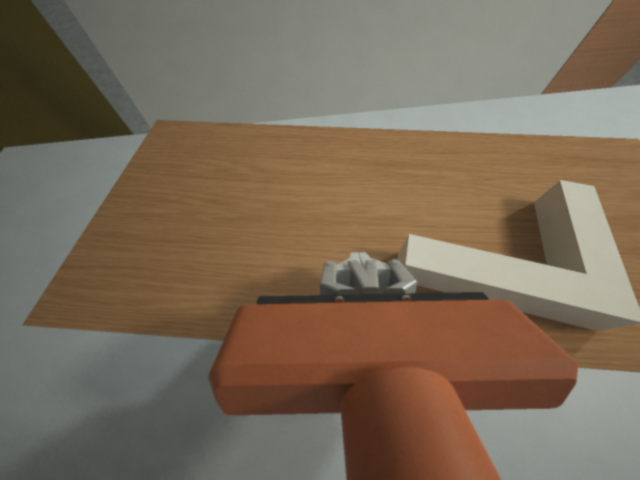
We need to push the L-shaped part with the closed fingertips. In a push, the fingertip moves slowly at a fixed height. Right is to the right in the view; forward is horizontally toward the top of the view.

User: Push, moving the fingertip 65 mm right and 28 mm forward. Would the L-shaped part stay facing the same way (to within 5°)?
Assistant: No.
